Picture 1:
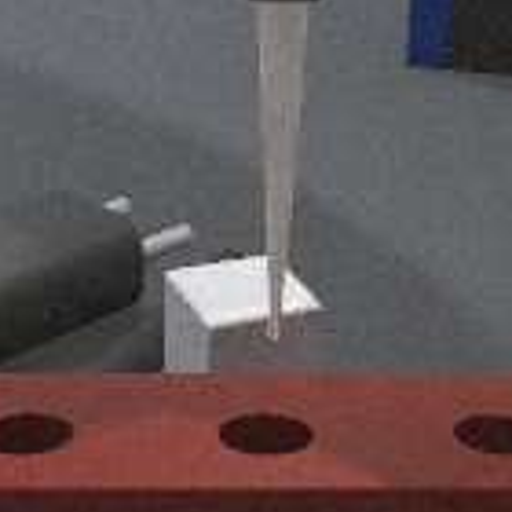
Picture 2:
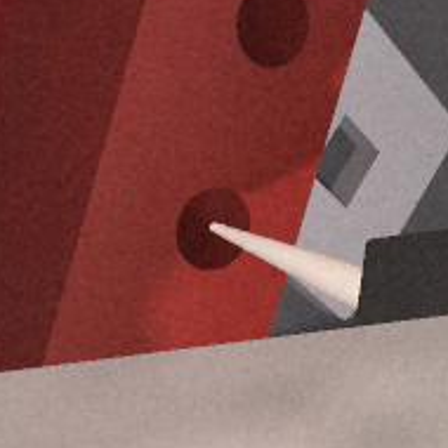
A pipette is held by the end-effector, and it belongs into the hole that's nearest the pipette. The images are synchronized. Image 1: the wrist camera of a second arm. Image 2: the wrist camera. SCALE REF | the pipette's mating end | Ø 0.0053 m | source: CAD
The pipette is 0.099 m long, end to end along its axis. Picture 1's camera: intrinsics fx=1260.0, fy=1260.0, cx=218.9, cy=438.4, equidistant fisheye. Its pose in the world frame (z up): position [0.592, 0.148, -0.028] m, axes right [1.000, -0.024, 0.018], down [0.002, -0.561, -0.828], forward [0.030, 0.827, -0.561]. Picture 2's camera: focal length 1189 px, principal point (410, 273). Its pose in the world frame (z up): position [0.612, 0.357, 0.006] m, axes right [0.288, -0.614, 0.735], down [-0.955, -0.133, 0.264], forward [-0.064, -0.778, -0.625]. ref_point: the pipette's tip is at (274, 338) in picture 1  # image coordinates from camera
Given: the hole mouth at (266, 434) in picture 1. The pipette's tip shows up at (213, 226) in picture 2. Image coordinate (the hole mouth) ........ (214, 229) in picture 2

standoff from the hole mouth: 8.7 mm
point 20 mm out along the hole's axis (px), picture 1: (271, 254)
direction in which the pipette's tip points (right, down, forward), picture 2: [-0.64, -0.25, 0.73]

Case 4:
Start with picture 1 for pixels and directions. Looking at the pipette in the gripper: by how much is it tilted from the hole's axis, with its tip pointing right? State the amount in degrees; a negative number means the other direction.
0
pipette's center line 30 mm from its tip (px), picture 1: (281, 61)

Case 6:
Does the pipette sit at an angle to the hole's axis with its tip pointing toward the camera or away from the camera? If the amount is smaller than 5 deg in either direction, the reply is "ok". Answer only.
ok
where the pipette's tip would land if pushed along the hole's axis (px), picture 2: (175, 211)
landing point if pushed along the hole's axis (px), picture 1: (272, 411)
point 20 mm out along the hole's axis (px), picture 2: (308, 268)

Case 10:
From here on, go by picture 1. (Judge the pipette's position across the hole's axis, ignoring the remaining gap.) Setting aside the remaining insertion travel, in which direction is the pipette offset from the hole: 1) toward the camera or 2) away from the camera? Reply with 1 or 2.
2

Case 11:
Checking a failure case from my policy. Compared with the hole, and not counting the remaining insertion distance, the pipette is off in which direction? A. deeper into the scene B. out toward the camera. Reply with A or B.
A
